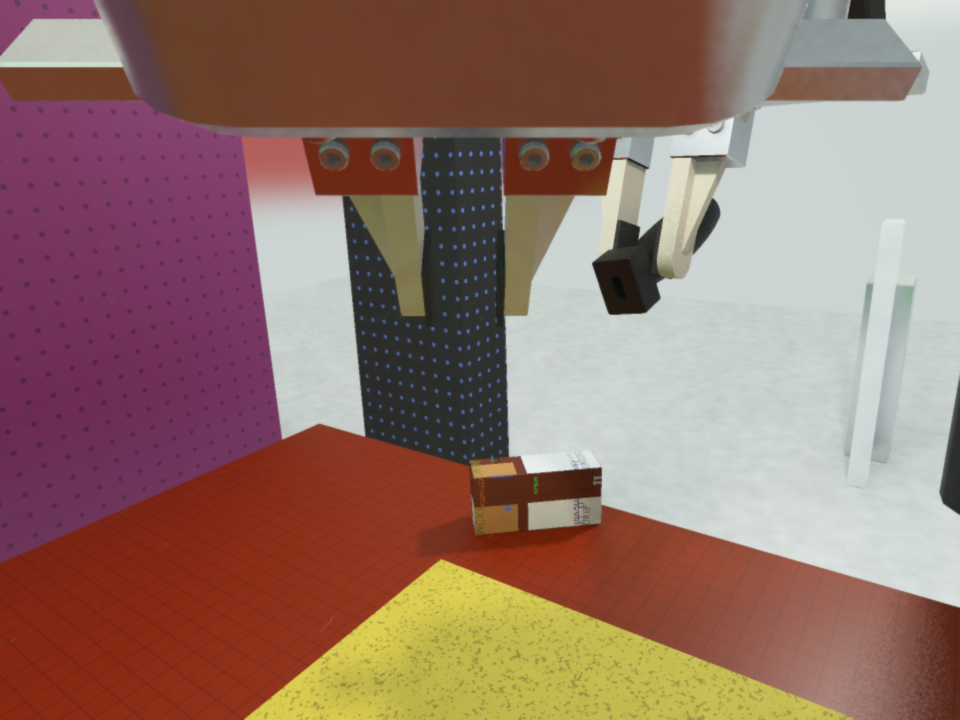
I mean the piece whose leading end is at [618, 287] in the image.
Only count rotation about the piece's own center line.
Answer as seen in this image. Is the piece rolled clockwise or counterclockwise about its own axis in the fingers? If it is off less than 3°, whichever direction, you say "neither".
counterclockwise
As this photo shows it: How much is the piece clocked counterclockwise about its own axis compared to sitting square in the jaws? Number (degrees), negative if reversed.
10.7
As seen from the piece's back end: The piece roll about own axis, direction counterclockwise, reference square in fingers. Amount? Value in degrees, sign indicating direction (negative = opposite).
-10.7
